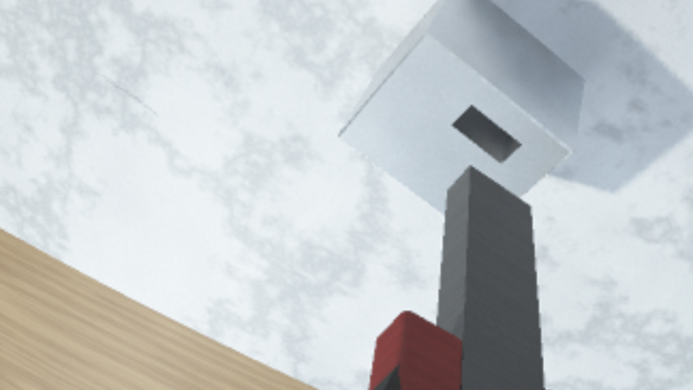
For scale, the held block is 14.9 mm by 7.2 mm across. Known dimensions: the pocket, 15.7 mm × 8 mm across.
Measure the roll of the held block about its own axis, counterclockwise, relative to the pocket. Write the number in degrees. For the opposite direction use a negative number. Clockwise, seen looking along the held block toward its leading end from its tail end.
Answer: 1

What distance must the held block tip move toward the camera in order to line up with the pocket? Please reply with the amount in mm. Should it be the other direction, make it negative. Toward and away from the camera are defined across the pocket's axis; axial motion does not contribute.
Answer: -11

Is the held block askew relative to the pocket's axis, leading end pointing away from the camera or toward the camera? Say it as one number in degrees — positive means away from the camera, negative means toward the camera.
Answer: 6

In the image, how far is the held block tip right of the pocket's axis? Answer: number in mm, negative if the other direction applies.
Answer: 4

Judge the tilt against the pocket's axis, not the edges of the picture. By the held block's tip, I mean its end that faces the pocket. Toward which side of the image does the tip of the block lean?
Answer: Left

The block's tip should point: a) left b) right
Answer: b
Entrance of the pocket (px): (486, 134)
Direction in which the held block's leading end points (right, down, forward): [0.00, -0.60, 0.80]

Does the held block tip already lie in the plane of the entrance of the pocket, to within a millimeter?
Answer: No
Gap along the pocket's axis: 37 mm
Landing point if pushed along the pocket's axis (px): (517, 101)
